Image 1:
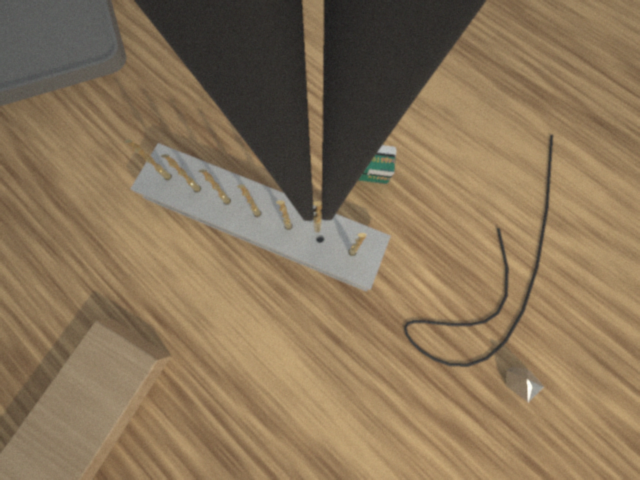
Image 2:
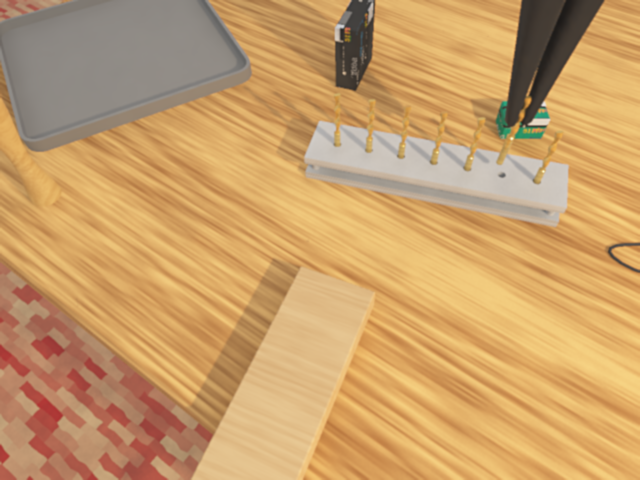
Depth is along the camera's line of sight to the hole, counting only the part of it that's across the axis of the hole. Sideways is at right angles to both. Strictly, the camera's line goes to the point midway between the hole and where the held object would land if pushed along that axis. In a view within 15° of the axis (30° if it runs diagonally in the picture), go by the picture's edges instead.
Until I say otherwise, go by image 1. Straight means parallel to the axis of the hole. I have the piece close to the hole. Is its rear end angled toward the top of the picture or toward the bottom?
Bottom

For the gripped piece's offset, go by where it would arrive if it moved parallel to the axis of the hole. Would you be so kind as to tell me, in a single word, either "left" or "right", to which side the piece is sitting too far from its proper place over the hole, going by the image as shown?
left

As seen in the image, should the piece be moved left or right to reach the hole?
Right

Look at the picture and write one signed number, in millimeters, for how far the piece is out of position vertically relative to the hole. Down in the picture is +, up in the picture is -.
-4.3 mm
